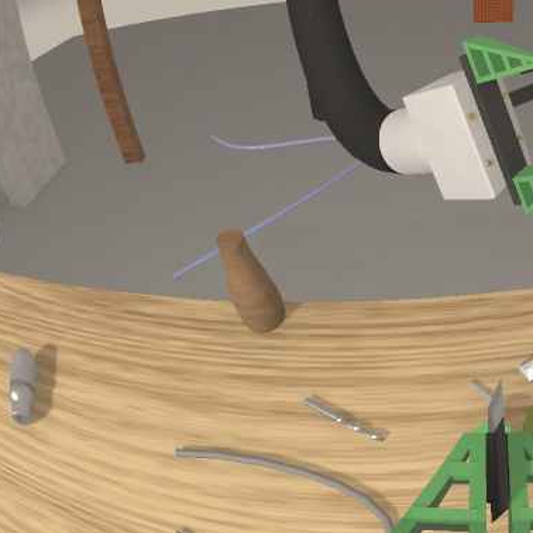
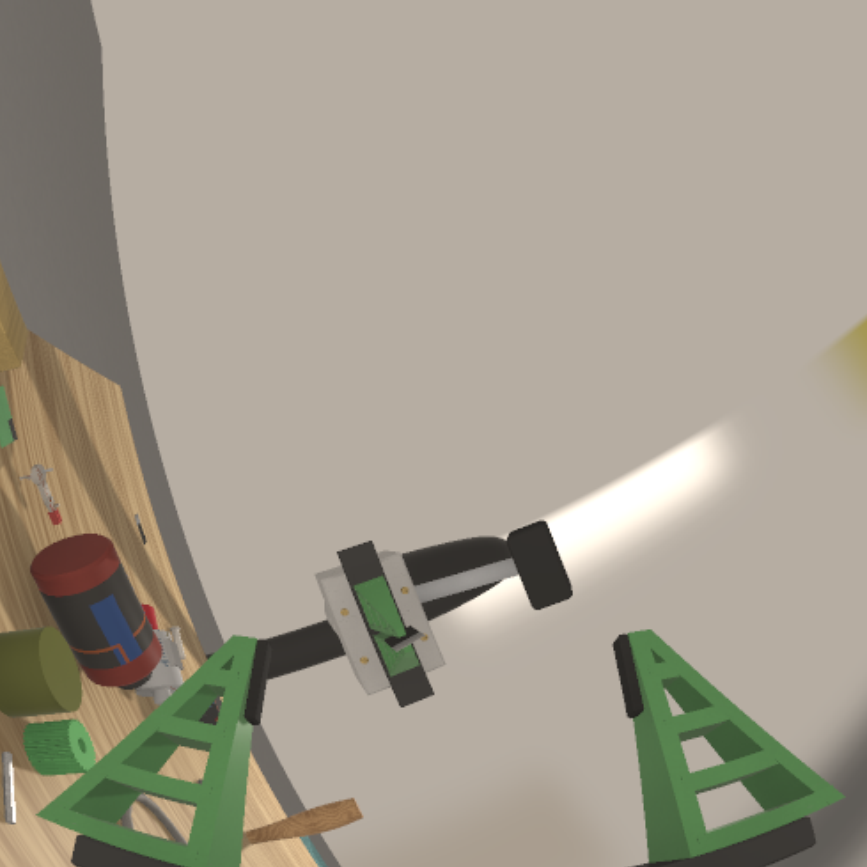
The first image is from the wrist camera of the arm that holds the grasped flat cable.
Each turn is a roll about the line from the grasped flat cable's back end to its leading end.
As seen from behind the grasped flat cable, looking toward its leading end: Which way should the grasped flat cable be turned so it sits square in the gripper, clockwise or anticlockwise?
anticlockwise
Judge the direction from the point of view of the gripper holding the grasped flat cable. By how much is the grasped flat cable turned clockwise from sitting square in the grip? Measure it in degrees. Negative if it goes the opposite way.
8.7
